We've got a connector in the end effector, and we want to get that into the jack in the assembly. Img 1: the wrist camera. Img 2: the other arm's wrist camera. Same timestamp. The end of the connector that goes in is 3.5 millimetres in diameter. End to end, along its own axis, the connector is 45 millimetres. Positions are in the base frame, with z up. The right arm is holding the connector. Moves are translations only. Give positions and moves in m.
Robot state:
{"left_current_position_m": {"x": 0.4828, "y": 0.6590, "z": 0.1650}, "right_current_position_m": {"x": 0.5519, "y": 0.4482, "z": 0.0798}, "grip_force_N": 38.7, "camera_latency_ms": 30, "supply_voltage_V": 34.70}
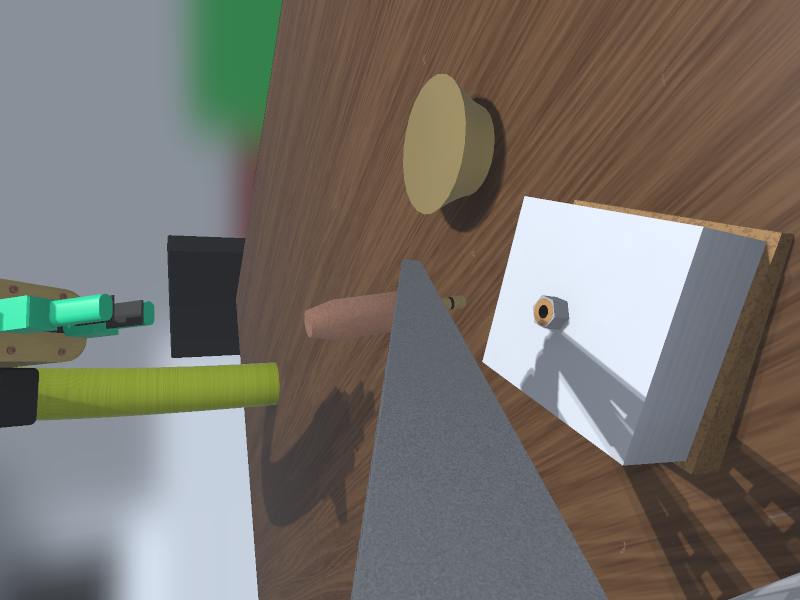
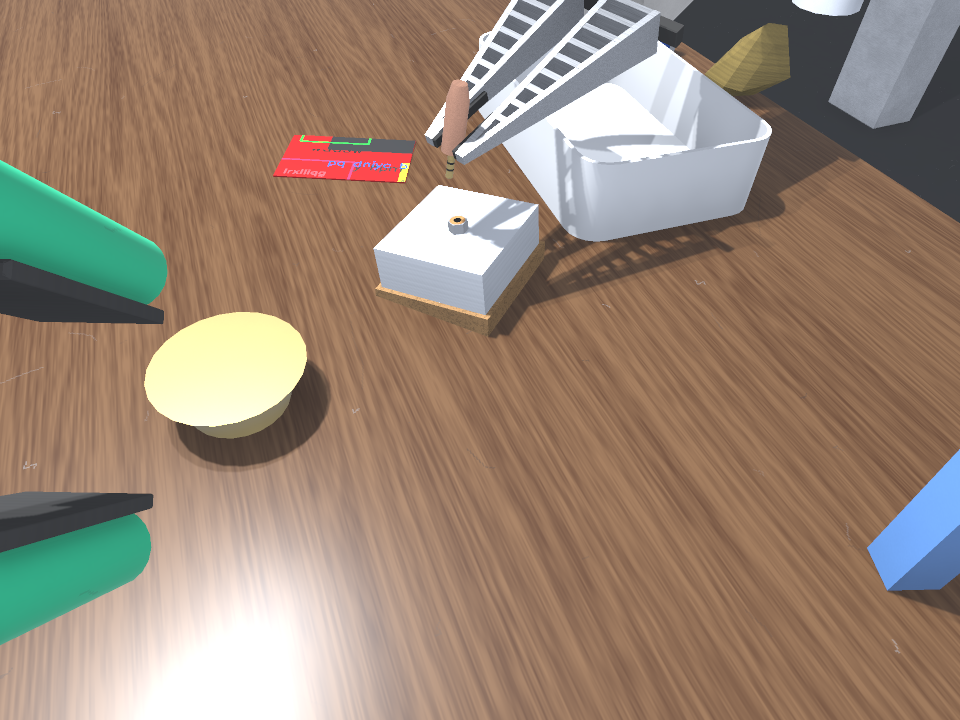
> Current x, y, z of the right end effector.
{"x": 0.5519, "y": 0.4482, "z": 0.0798}
